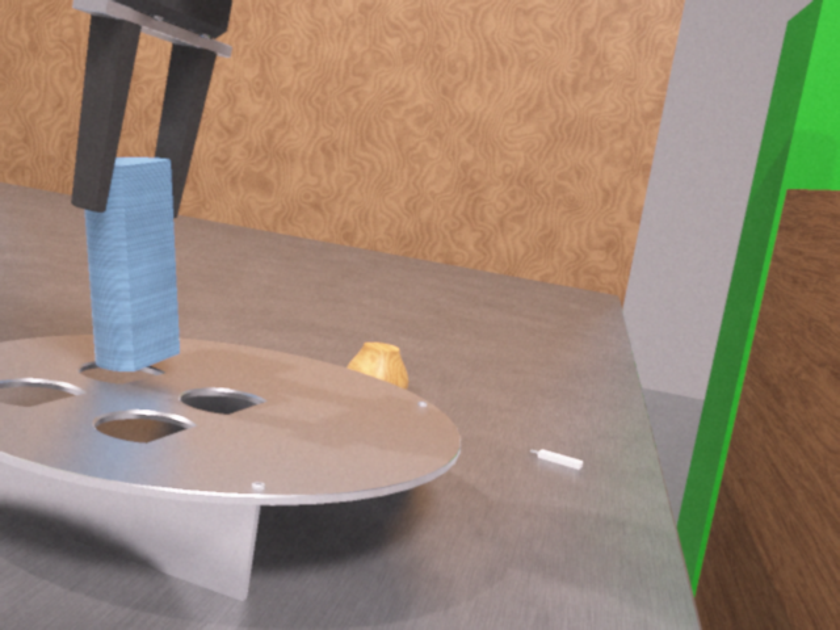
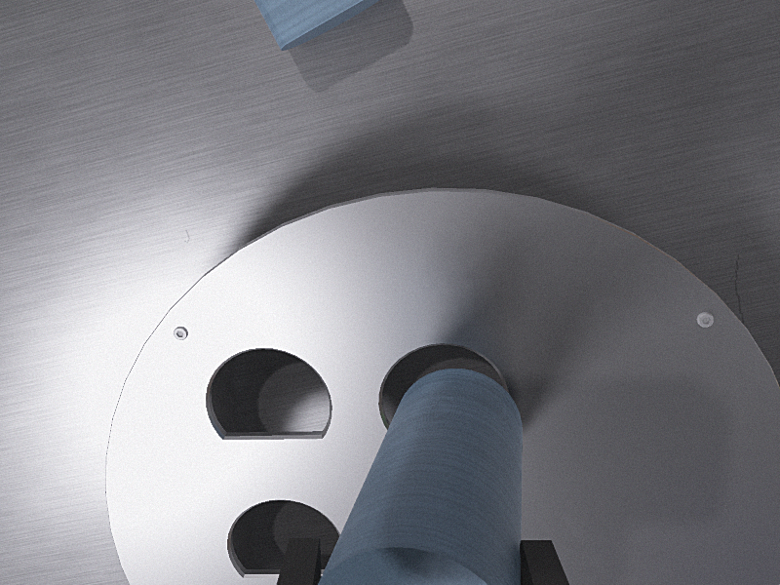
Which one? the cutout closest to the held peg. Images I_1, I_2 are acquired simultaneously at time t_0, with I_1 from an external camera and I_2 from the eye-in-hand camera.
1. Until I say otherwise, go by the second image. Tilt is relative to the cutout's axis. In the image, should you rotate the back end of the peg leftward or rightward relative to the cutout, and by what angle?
Rightward, 8°
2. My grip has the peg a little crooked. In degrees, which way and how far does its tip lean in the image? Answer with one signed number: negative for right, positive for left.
-8°
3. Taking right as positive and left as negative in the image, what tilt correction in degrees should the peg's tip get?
-8°
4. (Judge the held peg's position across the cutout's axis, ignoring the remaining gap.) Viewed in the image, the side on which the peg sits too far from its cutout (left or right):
Right
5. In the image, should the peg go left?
Yes
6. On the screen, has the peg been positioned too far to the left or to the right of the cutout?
It has been positioned too far to the right.
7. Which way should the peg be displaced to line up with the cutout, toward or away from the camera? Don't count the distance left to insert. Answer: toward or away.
toward
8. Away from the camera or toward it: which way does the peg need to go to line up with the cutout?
toward
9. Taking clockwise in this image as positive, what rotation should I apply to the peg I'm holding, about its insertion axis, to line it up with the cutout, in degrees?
-3°
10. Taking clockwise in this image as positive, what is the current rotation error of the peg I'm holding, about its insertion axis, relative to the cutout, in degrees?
+3°
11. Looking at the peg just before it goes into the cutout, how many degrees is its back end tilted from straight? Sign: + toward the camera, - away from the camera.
+6°
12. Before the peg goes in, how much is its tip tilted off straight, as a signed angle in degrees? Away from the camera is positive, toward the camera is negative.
+6°
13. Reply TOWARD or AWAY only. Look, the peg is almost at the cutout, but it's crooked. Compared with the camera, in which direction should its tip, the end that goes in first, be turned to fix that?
TOWARD
